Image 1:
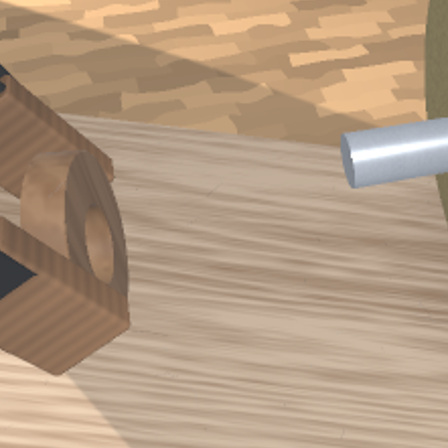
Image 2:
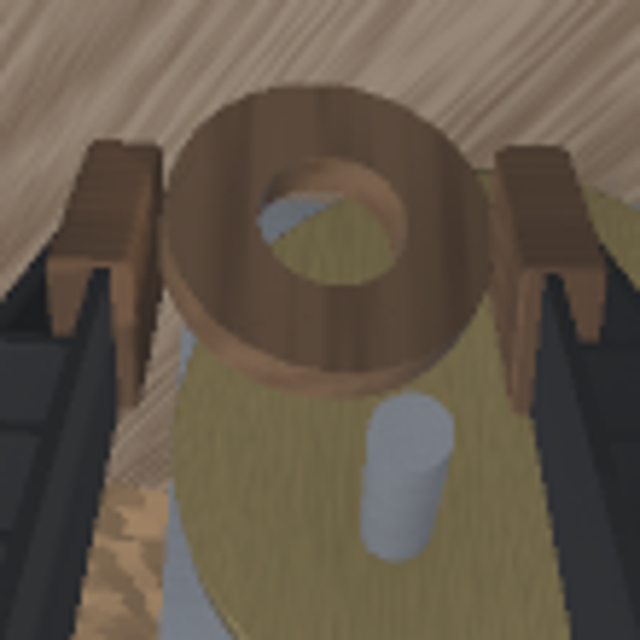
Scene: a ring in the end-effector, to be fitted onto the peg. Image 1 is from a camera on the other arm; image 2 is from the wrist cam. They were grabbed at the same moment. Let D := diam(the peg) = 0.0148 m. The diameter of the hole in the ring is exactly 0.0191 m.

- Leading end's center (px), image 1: (100, 244)
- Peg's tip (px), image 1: (347, 161)
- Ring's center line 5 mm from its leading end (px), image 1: (77, 246)
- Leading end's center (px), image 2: (321, 251)
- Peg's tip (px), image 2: (411, 432)
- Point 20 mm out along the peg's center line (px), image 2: (418, 385)
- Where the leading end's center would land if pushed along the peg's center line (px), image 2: (320, 430)
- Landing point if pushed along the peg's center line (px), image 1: (363, 196)

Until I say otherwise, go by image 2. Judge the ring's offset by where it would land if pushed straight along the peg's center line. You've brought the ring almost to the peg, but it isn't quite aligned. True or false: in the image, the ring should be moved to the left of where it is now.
False

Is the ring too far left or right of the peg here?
left

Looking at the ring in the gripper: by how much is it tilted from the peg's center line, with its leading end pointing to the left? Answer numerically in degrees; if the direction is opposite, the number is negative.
10

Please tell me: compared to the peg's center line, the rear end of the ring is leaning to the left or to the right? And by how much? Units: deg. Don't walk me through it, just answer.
10 degrees right

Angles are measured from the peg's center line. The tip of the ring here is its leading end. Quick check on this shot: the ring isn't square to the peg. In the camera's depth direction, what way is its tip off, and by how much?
Toward the camera, 2°

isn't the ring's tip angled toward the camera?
yes

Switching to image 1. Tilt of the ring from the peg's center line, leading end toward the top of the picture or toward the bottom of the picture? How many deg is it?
6 degrees down

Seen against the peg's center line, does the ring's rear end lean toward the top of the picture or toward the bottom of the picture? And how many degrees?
6 degrees up

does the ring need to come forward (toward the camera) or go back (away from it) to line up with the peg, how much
back, 12.1 mm

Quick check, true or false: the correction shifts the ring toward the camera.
False
